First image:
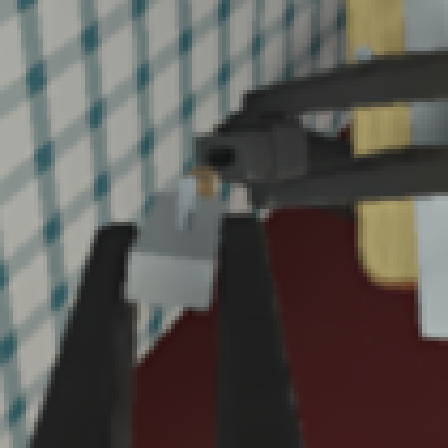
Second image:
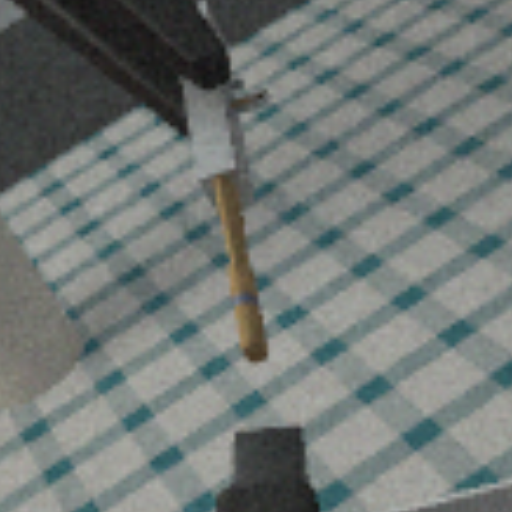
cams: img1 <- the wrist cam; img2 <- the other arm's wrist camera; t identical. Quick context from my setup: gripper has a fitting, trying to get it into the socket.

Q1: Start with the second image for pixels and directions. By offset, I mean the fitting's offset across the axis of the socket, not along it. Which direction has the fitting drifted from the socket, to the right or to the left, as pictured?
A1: It has drifted to the left.

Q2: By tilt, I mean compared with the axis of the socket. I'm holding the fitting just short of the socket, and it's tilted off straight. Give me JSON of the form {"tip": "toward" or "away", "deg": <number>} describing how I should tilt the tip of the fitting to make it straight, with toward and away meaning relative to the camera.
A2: {"tip": "toward", "deg": 20}

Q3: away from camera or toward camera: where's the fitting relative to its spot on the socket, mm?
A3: toward camera, 3.0 mm

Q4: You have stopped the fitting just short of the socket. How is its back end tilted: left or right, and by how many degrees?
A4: Left, 10°

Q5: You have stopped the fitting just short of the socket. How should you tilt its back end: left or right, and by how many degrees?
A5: Right, 10°
